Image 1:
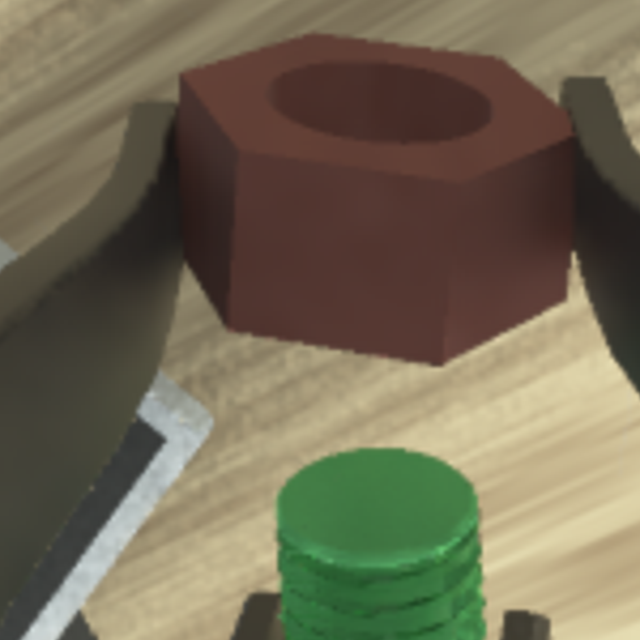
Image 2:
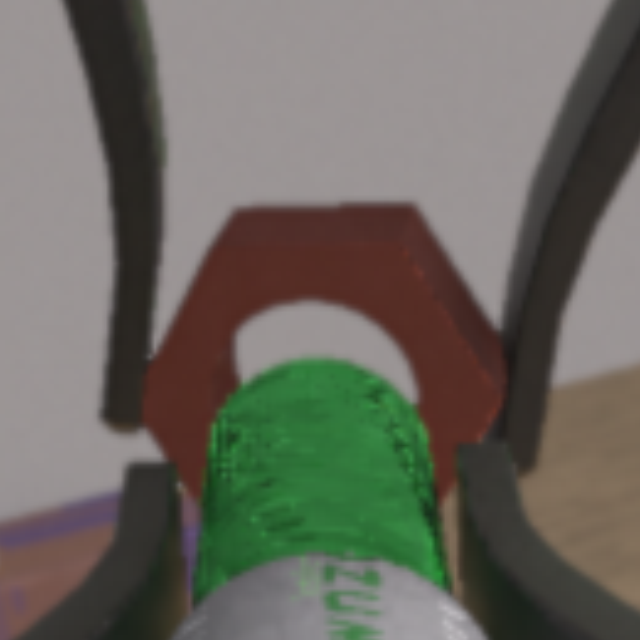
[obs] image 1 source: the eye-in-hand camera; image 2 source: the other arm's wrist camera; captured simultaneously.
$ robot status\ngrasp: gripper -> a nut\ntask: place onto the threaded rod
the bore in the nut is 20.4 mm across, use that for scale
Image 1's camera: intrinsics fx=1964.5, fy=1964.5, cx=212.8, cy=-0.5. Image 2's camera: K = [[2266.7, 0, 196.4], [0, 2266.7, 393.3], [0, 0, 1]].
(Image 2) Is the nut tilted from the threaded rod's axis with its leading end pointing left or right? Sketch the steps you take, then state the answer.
Leading end at [312, 403]
10 mm back along its center line: [324, 372]
If it were straight, that would be at [310, 371]
The difference has a component of 13.4 px right
At about 9.83 px/mm, that's 13.4 / 9.83 = 1.4 mm
Its rear end leans asin(1.4 / 10) = 8° that way, so its leading end points left
Answer: Left

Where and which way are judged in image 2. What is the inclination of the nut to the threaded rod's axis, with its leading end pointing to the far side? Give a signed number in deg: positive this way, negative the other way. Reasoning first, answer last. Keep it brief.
Leading end at [312, 403]
10 mm back along its center line: [324, 372]
If it were straight, that would be at [310, 371]
The difference has a component of 2.1 px to the far side
At about 9.31 px/mm, that's 2.1 / 9.31 = 0.2 mm
Its rear end leans asin(0.2 / 10) = 1° that way, so its leading end points to the near side
Answer: -1

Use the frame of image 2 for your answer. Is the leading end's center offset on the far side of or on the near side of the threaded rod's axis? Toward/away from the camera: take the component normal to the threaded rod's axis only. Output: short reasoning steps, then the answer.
Image 2: leading end at [312, 403], threaded rod at [316, 458]
Image 1: leading end at [364, 272], threaded rod at [375, 497]
Let g be the gap along the axis, d the offset away from image 2's camera, and s the offset to the right in image 2
s ≈ -0.2 mm
In image 2 it looks 5.3 mm out along the axis: 0.35 g - 0.94 d = 5.3
In image 1 it looks 20.2 mm out along the axis: 0.85 g + 0.52 d - 0.1 s = 20.2
Solving: g = 22.1 mm, d = 2.6 mm
Answer: Far side
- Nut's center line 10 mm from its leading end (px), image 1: [373, 172]
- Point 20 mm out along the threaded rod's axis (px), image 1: [362, 306]
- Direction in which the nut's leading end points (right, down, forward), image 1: [-0.06, 0.95, 0.31]
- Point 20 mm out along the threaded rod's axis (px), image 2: [313, 384]
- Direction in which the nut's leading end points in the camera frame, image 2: [-0.17, 0.31, -0.94]
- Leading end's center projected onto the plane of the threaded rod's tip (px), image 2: [315, 486]
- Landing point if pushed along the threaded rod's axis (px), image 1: [377, 482]

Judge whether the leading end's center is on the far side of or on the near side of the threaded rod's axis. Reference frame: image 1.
Far side

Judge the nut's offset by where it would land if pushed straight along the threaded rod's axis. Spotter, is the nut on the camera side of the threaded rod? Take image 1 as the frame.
No

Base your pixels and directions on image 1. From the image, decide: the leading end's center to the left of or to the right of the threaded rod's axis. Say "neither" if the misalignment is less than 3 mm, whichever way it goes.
neither
